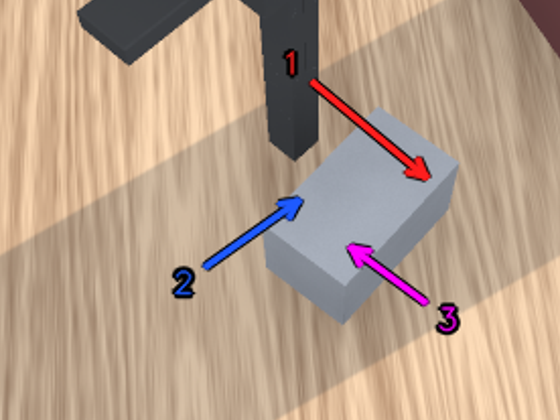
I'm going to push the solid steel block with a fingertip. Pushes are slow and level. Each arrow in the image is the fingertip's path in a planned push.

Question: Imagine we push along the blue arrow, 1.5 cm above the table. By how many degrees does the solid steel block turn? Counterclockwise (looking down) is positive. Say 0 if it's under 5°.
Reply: 0
